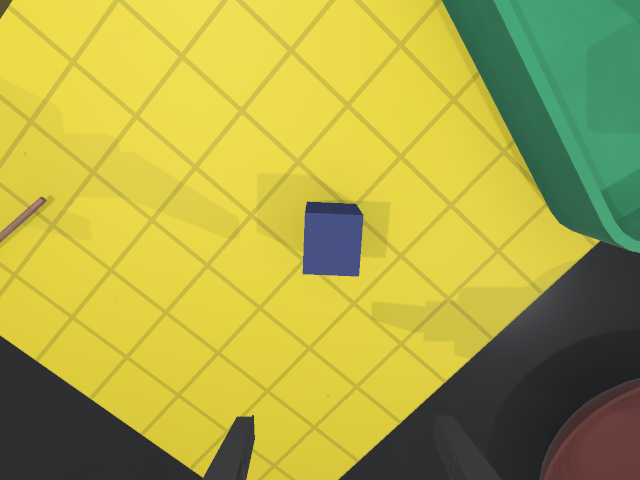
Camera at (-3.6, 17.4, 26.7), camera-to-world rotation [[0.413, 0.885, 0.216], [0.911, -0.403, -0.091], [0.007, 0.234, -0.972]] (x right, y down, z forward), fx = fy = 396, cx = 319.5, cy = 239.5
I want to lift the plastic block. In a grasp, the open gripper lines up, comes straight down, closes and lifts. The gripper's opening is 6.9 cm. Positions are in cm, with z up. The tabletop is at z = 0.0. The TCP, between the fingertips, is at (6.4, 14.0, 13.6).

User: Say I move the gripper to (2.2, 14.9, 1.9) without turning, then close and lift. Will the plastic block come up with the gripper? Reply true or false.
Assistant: true

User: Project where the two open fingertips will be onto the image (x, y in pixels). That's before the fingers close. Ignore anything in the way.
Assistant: (265, 244) and (372, 244)

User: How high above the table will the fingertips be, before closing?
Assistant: 1.9 cm

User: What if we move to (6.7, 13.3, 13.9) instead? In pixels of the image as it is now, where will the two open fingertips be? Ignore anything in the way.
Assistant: (239, 443) and (420, 442)

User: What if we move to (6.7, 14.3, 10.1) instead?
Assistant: (273, 376) and (419, 375)

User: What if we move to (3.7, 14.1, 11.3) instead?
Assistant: (237, 338) and (398, 337)

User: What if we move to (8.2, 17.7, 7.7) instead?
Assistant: (349, 351) and (479, 350)

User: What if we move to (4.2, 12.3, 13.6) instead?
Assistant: (188, 397) and (371, 396)

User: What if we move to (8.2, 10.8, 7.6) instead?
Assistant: (233, 397) and (359, 397)

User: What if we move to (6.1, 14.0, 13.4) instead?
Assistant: (251, 416) and (429, 415)
